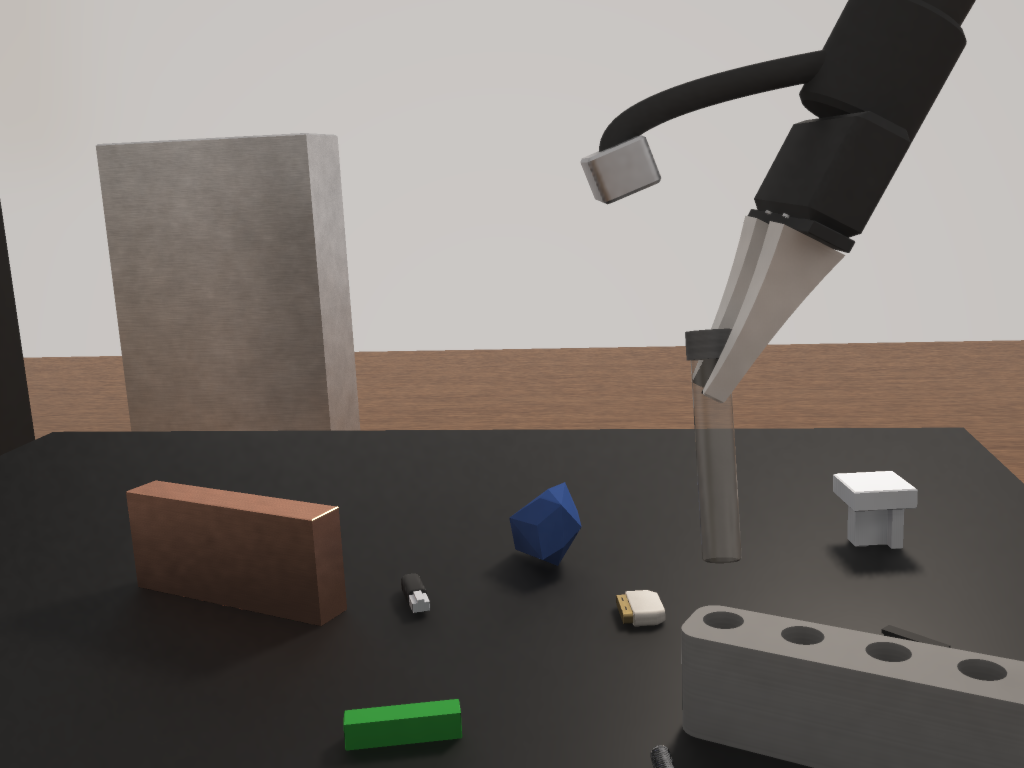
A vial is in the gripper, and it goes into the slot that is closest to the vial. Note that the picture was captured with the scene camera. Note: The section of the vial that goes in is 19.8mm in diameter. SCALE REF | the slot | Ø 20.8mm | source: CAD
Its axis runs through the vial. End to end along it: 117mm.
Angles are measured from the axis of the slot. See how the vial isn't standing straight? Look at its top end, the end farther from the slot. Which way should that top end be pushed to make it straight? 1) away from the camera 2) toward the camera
2

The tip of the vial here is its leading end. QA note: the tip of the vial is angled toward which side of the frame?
Right
